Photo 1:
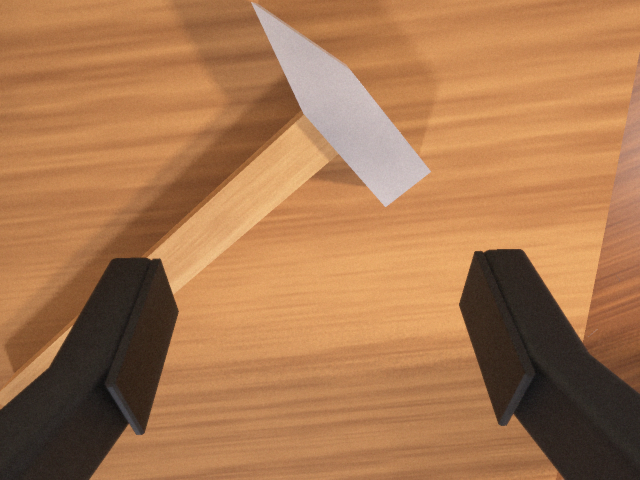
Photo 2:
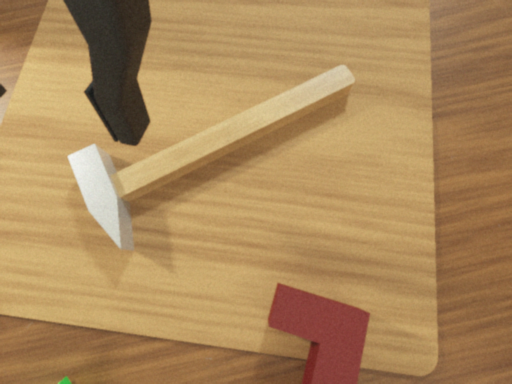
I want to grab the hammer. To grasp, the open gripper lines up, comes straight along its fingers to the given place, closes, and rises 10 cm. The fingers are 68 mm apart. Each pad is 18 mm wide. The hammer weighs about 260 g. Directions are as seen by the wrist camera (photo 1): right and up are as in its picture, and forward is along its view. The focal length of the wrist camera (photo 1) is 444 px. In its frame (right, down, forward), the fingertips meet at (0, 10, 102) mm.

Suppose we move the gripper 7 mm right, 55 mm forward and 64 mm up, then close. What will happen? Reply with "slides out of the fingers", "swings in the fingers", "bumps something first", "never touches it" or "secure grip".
secure grip

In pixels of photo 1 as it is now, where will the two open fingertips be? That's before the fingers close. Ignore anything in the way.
(242, 89) and (433, 85)

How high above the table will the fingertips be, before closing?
12 mm

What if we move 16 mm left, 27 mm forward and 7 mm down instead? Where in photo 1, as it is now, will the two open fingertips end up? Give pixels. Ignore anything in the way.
(147, 298) and (380, 293)

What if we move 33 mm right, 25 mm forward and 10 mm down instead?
(315, 310) and (552, 304)
